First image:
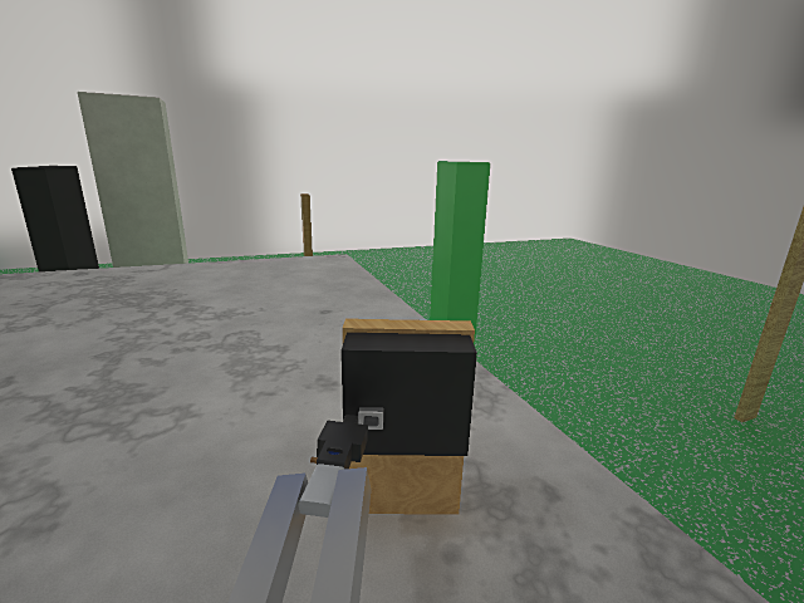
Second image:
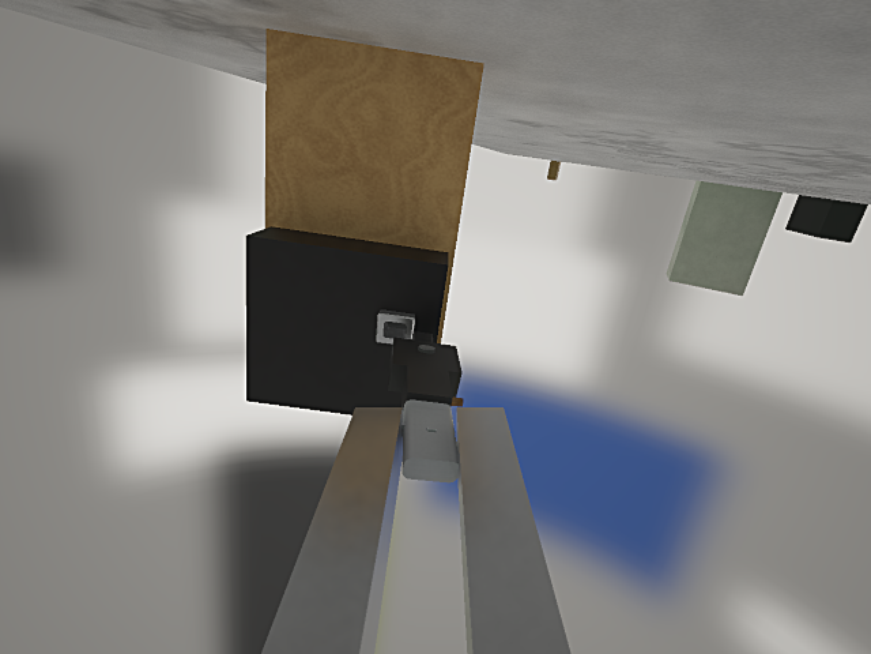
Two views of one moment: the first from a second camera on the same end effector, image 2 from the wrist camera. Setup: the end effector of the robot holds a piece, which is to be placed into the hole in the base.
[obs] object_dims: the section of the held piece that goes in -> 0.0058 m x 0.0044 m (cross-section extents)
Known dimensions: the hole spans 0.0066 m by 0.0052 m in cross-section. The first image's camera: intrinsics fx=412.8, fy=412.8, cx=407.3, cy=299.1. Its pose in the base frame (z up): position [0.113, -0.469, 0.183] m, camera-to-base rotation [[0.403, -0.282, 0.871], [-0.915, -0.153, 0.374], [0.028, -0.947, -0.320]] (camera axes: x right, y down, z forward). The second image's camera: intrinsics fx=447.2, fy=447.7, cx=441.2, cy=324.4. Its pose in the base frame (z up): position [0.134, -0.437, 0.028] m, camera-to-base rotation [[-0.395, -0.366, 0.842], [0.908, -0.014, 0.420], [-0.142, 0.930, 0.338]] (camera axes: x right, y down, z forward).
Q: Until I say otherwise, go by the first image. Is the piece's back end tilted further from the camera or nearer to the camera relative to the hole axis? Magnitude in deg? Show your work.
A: Tip at [352, 419]
50 mm back along its center line: [317, 502]
If it were straight, that would be at [334, 513]
The difference has a component of 8.0 px nearer to the camera
At about 2.48 px/mm, that's 8.0 / 2.48 = 3.2 mm
Its back end leans asin(3.2 / 50) = 4° that way, so its tip points further from the camera
=> 4 degrees nearer
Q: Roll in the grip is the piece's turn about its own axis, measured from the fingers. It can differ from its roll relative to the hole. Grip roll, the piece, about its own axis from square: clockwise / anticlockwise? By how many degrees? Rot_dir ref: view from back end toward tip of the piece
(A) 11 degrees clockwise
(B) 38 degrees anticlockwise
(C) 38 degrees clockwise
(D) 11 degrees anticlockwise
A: A
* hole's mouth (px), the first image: [370, 421]
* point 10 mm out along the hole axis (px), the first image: [369, 435]
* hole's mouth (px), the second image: [394, 330]
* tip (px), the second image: [421, 338]
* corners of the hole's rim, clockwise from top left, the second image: [384, 320], [407, 323], [405, 340], [382, 337]
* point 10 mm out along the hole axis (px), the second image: [390, 343]
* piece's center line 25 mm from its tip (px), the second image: [425, 386]
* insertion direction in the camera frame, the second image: [0.02, -0.34, 0.94]
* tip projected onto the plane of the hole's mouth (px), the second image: [422, 338]
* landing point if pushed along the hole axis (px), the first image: [352, 418]
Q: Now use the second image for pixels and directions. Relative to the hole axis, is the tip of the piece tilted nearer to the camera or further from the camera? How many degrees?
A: 4 degrees nearer
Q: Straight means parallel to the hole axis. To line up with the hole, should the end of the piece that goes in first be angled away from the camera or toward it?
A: away
